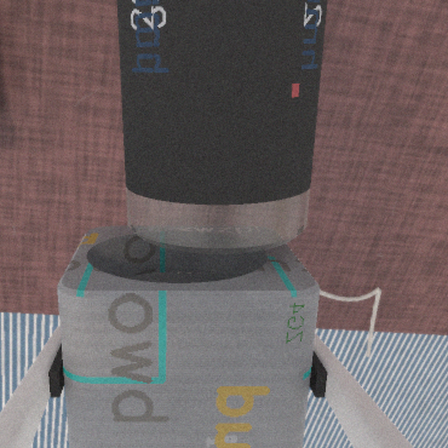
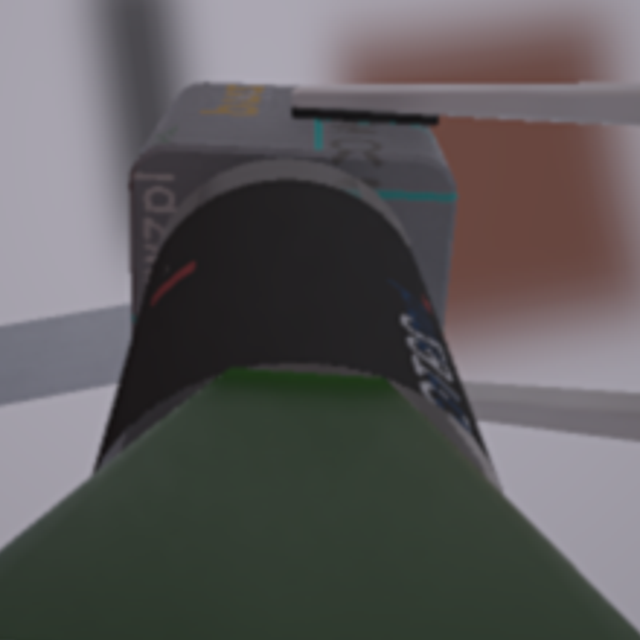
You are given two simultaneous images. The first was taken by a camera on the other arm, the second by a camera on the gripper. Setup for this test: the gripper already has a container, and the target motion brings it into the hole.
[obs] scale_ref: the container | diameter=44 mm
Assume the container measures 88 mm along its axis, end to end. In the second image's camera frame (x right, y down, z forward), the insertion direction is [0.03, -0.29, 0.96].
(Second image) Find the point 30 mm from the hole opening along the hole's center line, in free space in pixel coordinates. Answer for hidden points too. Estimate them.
(285, 408)

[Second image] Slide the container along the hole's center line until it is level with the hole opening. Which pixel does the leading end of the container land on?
(284, 260)

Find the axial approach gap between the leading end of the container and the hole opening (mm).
6.3

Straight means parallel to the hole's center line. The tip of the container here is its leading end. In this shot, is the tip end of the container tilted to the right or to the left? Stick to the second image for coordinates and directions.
It's tilted to the left.

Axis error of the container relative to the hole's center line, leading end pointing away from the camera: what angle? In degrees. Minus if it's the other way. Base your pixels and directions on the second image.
-1

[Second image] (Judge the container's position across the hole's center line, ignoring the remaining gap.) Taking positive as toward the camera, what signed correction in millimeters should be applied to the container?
-9.7 mm

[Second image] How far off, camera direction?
9.7 mm too close to the camera.

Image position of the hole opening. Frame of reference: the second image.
(290, 310)

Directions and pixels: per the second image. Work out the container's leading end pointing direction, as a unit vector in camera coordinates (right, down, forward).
[-0.02, -0.31, 0.95]

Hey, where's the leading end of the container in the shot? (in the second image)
(283, 276)

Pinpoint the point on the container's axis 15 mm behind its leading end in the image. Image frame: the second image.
(285, 321)

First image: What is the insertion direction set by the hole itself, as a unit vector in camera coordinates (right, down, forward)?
[0.00, 0.94, 0.35]

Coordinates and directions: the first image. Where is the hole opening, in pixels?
(176, 252)

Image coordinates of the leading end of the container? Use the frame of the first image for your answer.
(215, 227)

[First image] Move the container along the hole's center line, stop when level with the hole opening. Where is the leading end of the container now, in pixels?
(214, 251)

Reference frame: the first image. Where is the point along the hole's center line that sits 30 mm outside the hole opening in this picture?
(177, 128)

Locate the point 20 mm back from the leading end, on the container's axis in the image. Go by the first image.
(217, 145)

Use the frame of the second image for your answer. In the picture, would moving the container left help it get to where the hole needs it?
No

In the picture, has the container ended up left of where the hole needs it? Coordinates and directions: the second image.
Yes

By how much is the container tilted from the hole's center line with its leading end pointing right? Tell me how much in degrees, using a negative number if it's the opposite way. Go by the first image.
1
